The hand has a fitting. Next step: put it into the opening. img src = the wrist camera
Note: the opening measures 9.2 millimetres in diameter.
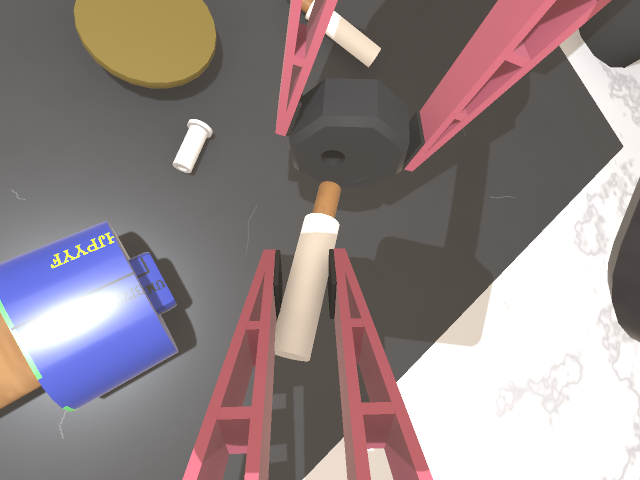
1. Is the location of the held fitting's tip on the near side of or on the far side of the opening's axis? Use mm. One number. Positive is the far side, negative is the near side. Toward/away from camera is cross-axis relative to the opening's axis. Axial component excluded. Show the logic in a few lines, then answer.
Tip at [330, 187], opening at [333, 157]
Gap along the axis ≈ 11.1 mm
Pushed straight in, it lands at [332, 161]
Its miss has a component of 4.0 px to the far side
Scale that way ≈ 1.58 px/mm
Offset = 4.0 / 1.58 = 2.5 mm
=> 2.5
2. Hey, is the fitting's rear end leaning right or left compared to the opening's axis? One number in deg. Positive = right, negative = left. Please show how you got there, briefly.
Tip at [330, 187]
50 mm back along its center line: [298, 320]
If it were straight, that would be at [321, 324]
The difference has a component of 23.3 px left
At about 3.19 px/mm, that's 23.3 / 3.19 = 7.3 mm
Its rear end leans asin(7.3 / 50) = 8° that way, so its tip points right
=> -8
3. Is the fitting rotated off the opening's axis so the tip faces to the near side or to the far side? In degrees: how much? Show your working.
Tip at [330, 187]
50 mm back along its center line: [298, 320]
If it were straight, that would be at [321, 324]
The difference has a component of 1.3 px to the near side
At about 0.62 px/mm, that's 1.3 / 0.62 = 2.1 mm
Its rear end leans asin(2.1 / 50) = 2° that way, so its tip points to the far side
=> 2 degrees to the far side
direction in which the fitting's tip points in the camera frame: [0.21, -0.89, 0.40]
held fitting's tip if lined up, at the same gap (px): [331, 183]
